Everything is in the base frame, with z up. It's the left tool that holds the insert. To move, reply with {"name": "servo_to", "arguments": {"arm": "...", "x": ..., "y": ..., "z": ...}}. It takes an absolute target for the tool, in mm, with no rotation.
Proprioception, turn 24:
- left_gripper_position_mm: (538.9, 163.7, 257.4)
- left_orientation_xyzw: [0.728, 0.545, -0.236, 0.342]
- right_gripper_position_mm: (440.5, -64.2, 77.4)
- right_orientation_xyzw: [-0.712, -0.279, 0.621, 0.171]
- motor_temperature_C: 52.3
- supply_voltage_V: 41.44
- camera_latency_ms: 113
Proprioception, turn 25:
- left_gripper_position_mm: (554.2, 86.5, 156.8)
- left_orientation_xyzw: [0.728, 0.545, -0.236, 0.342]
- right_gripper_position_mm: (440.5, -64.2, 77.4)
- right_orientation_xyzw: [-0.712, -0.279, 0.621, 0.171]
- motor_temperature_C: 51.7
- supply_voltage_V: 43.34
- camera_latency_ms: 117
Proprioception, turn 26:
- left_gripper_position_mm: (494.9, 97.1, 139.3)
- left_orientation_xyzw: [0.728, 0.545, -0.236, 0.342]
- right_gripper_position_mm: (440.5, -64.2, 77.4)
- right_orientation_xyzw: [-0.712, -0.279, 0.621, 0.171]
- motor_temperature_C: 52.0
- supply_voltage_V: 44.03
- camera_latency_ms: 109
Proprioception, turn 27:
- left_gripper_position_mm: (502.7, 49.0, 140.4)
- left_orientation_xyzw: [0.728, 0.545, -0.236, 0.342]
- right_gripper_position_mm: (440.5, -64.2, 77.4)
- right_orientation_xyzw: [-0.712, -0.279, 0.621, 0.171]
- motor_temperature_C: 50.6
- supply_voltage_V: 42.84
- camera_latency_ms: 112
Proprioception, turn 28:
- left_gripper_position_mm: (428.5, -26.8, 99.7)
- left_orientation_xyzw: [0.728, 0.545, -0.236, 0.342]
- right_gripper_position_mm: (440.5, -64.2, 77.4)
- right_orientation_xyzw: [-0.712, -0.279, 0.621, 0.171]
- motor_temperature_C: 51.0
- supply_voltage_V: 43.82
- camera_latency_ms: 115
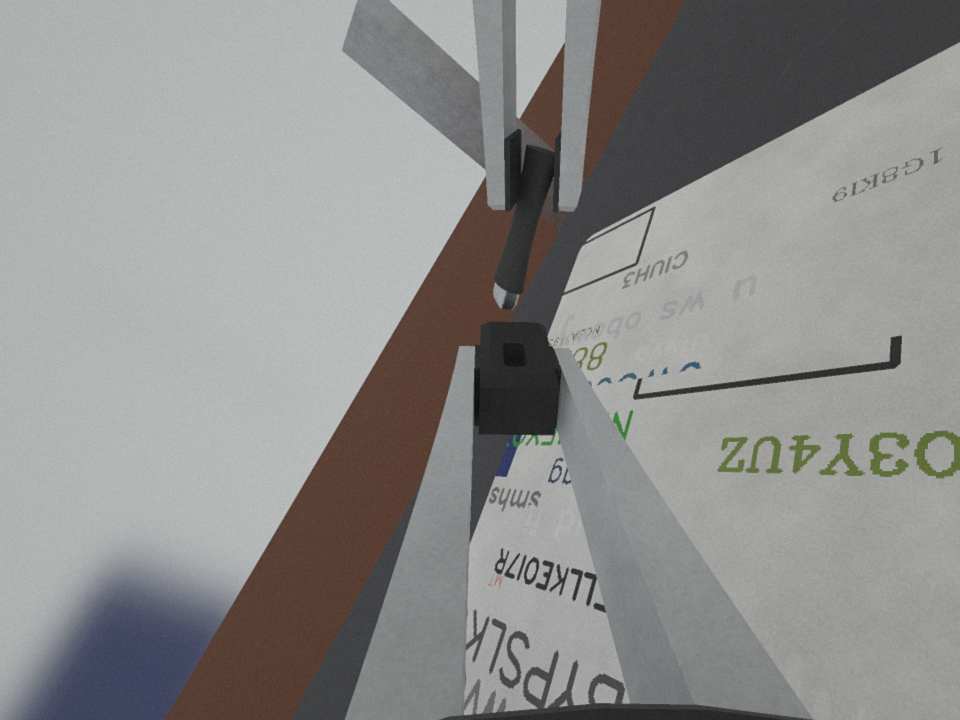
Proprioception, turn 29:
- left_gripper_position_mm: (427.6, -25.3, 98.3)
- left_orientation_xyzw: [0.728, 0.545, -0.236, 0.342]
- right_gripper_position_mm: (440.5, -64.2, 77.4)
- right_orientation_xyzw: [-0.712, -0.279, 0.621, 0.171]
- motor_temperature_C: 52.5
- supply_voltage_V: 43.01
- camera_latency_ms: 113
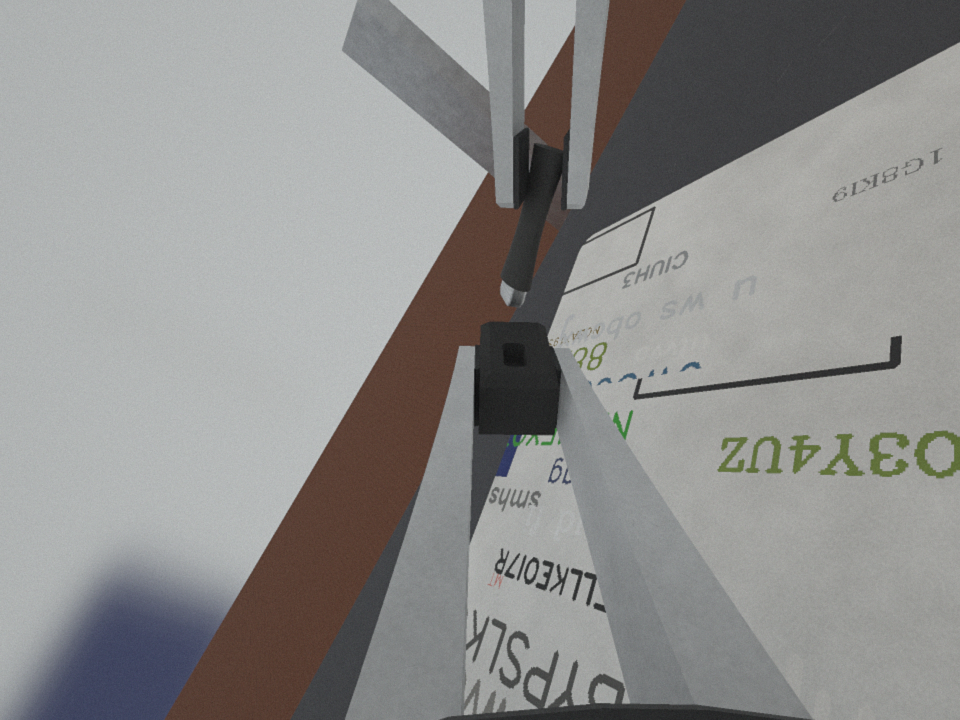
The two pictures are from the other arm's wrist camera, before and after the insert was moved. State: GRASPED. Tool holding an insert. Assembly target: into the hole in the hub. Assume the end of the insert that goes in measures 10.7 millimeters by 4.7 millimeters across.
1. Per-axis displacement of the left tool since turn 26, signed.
(-67.3, -122.4, -41.0)
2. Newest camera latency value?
113 ms
